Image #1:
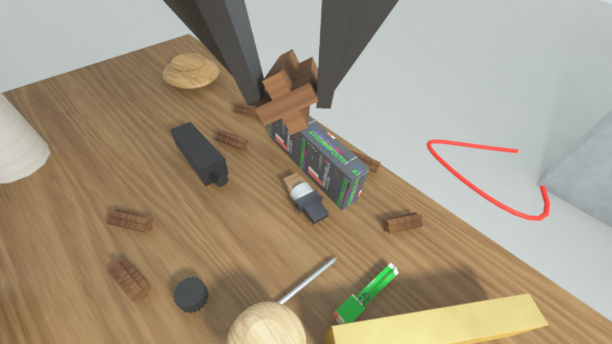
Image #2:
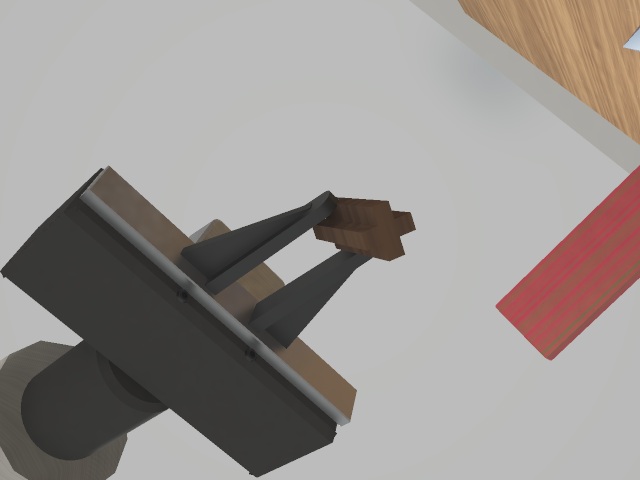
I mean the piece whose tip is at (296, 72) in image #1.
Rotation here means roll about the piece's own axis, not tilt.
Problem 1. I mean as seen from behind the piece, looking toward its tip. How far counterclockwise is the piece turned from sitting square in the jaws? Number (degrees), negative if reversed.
27
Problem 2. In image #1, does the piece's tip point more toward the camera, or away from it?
Away
